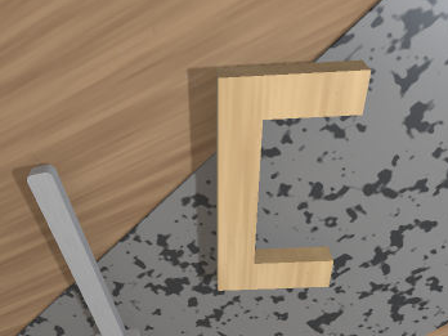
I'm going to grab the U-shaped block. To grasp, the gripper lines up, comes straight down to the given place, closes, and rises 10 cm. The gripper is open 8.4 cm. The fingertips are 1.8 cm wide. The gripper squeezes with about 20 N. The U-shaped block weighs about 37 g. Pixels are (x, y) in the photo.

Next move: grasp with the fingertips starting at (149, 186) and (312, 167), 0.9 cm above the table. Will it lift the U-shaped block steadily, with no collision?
Yes.
